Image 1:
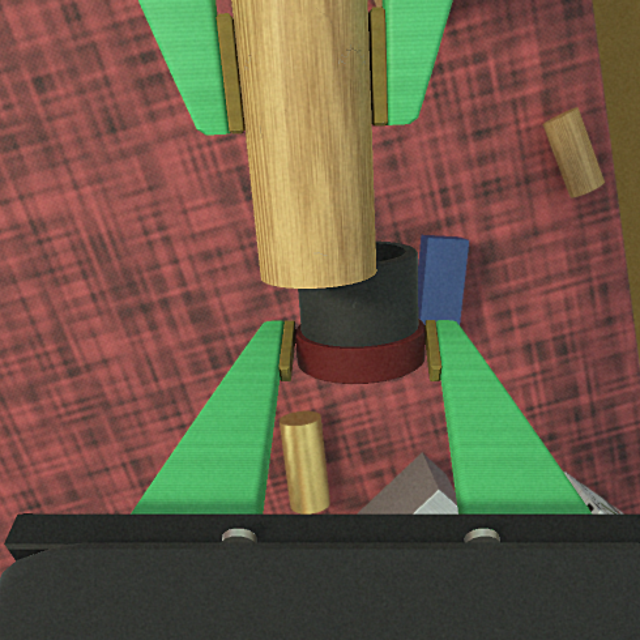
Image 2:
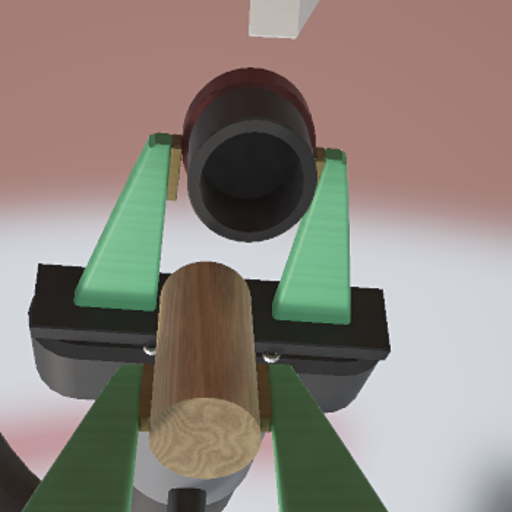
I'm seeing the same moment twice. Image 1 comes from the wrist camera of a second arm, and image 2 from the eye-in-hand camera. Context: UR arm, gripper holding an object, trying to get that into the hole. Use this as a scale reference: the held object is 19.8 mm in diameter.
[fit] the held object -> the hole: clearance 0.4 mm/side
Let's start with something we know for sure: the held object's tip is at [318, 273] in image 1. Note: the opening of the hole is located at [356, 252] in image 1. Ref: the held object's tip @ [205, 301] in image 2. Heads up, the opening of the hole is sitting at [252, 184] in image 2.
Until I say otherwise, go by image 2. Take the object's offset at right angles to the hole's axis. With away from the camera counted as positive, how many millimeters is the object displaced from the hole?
25 mm
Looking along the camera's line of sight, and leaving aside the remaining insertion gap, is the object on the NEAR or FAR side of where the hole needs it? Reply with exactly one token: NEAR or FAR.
FAR
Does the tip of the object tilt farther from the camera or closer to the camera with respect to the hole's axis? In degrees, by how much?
0°
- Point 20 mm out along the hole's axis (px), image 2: [256, 234]
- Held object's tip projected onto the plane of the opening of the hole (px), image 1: [319, 286]
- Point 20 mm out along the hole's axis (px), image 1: [351, 151]
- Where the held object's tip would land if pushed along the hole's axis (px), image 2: [205, 295]
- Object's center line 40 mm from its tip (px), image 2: [205, 425]
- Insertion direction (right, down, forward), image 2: [0.02, -0.69, 0.72]
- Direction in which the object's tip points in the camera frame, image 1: [0.05, 0.91, 0.40]
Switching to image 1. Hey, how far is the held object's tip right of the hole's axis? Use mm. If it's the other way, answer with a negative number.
-7
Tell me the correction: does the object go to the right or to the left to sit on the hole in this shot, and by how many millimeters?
To the right, 7 millimeters
